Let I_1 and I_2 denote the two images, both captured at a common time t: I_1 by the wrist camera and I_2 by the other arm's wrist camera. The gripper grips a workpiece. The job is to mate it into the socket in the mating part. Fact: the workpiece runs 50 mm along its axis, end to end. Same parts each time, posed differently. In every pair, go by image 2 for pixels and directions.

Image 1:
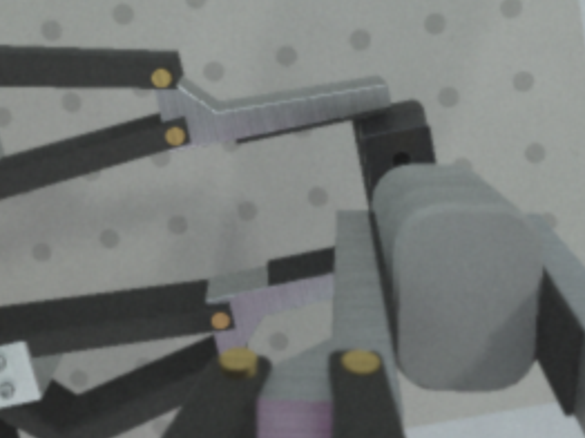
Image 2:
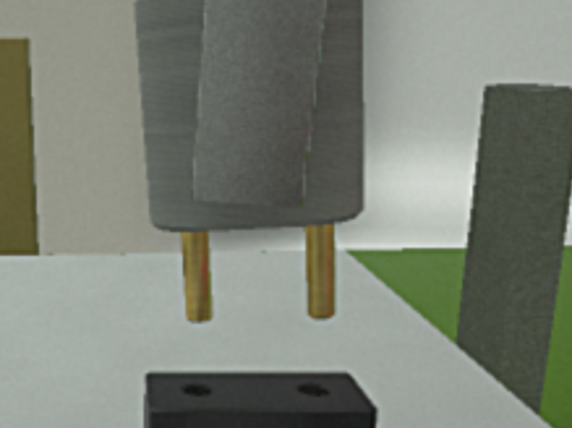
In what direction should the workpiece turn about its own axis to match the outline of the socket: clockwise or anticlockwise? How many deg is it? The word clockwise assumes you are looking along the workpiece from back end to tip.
12 degrees anticlockwise

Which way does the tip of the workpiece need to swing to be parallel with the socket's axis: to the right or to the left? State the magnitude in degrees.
5 degrees left

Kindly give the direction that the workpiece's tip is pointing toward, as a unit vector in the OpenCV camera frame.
[0.09, 0.96, 0.26]

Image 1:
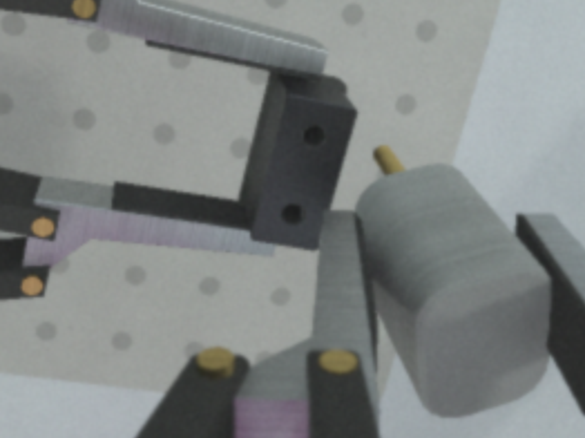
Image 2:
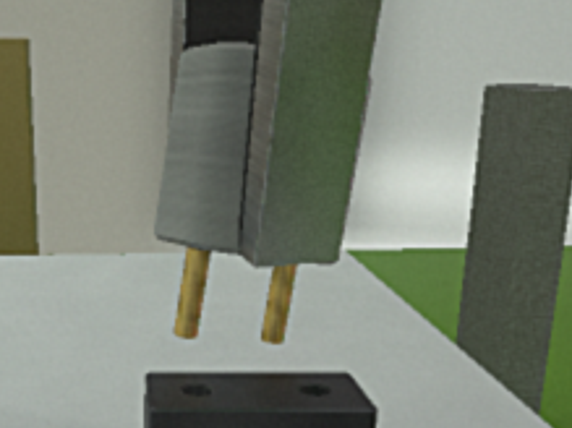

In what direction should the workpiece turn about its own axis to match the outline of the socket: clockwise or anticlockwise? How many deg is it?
24 degrees clockwise

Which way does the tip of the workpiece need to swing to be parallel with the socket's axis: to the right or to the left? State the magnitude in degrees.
7 degrees right

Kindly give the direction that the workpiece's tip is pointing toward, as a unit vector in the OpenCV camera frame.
[-0.14, 0.98, 0.15]
